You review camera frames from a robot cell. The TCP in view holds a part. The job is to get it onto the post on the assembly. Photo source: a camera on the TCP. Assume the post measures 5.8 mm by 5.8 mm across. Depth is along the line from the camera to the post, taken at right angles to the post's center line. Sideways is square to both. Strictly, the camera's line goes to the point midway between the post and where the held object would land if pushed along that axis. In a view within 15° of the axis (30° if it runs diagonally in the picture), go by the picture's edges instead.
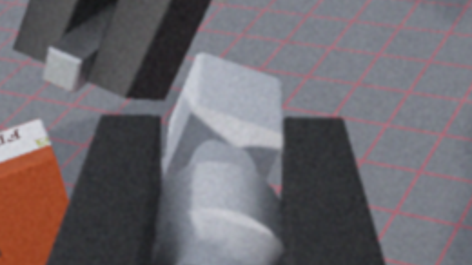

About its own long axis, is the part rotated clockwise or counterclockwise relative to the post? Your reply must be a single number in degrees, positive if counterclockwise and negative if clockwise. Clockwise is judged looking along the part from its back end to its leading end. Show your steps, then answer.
Across its leading end, its midline runs from [183, 87] to [266, 116]
Matched to the post, that would run from [181, 92] to [267, 111]
So it's rolled about 7° clockwise
Final answer: -7
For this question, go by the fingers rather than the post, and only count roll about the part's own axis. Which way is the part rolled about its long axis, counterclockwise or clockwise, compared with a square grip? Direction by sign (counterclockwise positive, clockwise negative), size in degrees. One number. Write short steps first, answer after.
Across its leading end, its midline runs from [183, 87] to [266, 116]
Square in the fingers, that would run from [180, 101] to [269, 102]
So it's rolled about 20° clockwise
Final answer: -20
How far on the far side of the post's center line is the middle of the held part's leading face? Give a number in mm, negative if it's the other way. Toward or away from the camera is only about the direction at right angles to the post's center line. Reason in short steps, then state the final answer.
Leading end at [224, 102], post at [60, 71]
Gap along the axis ≈ 2.7 mm
Pushed straight on, it lands at [231, 94]
Its miss has a component of 114.3 px closer to the camera
Scale that way ≈ 5.6 px/mm
Offset = 114.3 / 5.6 = 20.4 mm
Final answer: -20.4
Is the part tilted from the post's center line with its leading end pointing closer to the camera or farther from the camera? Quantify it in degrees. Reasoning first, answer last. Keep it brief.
Leading end at [224, 102]
30 mm back along its center line: [220, 222]
If it were straight, that would be at [131, 201]
The difference has a component of 43.8 px closer to the camera
At about 6.84 px/mm, that's 43.8 / 6.84 = 6.4 mm
Its back end leans asin(6.4 / 30) = 12° that way, so its leading end points farther from the camera
Final answer: 12° farther
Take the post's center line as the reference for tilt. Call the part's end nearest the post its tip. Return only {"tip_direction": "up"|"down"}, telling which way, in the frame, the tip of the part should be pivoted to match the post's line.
{"tip_direction": "down"}
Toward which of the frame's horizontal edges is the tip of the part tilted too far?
Toward the top edge
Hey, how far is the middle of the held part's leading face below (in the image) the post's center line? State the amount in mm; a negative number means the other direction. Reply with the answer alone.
+19.4
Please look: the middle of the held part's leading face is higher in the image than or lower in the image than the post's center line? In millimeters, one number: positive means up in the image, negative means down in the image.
-19.4
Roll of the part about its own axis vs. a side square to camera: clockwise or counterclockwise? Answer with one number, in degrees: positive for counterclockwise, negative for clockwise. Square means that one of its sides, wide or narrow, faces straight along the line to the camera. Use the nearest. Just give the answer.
-19
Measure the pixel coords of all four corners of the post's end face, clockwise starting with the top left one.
[49, 51], [77, 63], [71, 91], [43, 79]
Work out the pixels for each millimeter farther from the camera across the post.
5.3
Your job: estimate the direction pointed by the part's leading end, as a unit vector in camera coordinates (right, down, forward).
[0.01, -0.30, 0.96]
